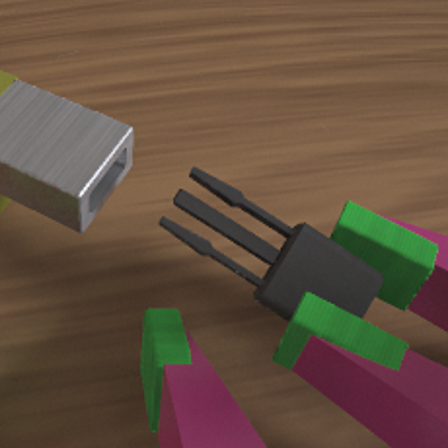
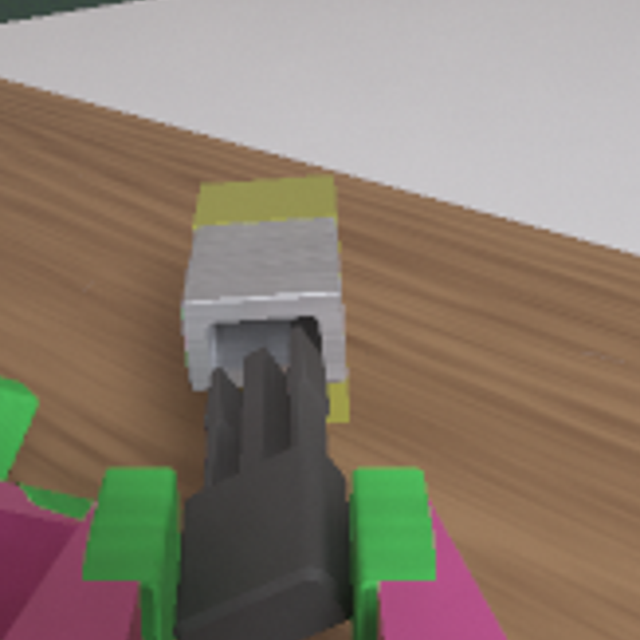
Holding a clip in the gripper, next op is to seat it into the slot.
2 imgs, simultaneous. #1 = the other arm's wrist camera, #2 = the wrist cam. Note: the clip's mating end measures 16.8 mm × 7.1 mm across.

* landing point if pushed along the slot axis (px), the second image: [269, 317]
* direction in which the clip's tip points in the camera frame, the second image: [-0.01, -0.63, 0.78]
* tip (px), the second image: [267, 365]

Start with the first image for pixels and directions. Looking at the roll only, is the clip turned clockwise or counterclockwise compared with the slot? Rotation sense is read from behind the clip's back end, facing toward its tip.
counterclockwise

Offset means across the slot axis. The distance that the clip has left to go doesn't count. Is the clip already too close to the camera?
Yes
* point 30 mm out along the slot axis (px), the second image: [260, 434]

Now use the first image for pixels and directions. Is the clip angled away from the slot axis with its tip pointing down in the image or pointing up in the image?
up

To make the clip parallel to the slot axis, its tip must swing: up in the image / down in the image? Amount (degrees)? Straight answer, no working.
down, 6.5 degrees
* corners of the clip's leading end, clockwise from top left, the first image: [193, 165], [192, 171], [159, 225], [158, 221]

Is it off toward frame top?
Yes

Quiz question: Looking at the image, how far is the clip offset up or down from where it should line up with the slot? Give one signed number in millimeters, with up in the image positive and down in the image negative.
+3.5 mm

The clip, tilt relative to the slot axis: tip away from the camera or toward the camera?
toward

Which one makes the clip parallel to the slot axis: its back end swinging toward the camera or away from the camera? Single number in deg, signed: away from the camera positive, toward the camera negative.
-8.7
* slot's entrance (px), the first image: [108, 180]
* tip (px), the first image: [176, 195]
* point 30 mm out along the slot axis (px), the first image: [220, 233]
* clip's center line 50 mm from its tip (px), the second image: [262, 622]
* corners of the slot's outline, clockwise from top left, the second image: [205, 323], [319, 315], [323, 363], [210, 371]
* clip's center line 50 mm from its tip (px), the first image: [356, 312]
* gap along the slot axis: 17.4 mm
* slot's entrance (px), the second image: [264, 343]
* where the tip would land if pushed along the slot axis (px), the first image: [110, 165]

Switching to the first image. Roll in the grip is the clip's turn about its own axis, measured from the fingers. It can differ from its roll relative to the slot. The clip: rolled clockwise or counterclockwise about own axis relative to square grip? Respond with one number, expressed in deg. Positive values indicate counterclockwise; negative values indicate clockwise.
31.2
